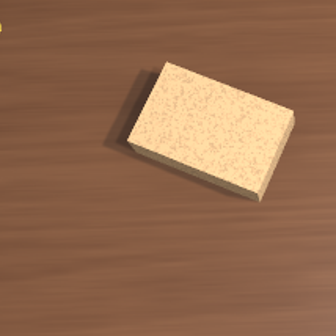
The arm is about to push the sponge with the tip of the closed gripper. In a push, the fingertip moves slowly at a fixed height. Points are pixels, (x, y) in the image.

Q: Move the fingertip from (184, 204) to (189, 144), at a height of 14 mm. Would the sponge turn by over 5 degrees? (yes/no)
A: yes

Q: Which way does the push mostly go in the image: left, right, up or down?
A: up
